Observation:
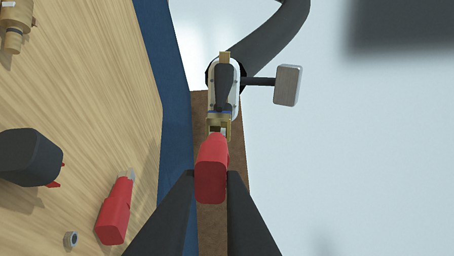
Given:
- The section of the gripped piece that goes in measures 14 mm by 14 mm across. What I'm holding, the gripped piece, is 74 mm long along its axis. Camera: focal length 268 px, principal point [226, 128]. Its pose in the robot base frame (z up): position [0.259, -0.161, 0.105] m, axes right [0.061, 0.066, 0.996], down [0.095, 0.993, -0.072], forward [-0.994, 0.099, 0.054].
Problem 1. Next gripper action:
It's lined up and straight, so slide it straight in.
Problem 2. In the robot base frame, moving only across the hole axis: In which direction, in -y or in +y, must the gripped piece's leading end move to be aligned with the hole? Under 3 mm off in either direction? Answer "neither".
neither
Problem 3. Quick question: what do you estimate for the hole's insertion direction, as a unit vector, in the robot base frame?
[-0.96, -0.27, 0.10]
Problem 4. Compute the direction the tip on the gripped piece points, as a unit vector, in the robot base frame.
[-0.96, -0.27, 0.10]
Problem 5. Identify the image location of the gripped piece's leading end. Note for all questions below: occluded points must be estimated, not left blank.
[217, 134]
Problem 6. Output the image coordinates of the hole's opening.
[218, 130]
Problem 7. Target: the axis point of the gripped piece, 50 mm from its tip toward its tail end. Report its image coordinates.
[213, 163]
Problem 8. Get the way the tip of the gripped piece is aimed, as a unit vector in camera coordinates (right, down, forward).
[0.03, -0.37, 0.93]
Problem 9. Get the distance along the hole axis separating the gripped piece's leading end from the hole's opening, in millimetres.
10 mm
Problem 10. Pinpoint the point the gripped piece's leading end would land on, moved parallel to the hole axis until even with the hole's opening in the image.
[218, 130]
